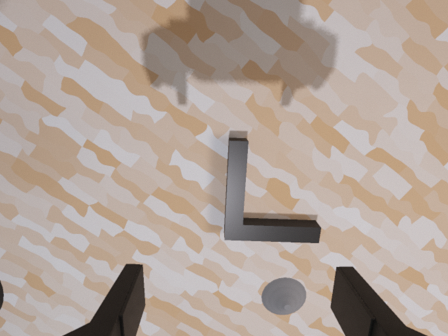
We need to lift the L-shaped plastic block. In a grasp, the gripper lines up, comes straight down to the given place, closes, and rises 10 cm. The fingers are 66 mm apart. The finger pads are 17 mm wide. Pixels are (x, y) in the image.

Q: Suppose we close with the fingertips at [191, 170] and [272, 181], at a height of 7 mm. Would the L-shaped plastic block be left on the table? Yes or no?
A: No
